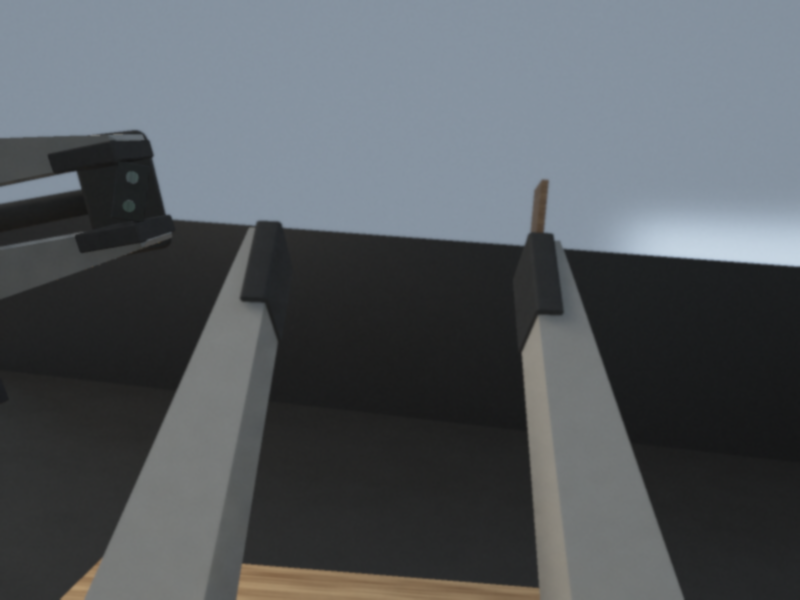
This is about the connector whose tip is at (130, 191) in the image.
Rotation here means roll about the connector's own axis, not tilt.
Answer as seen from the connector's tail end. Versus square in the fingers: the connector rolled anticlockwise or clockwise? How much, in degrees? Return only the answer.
anticlockwise, 22 degrees
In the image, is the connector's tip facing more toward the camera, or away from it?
toward
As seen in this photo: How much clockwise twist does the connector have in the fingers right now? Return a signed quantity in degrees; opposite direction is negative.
22
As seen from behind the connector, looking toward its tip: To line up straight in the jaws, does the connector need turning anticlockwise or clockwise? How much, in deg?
clockwise, 22 degrees
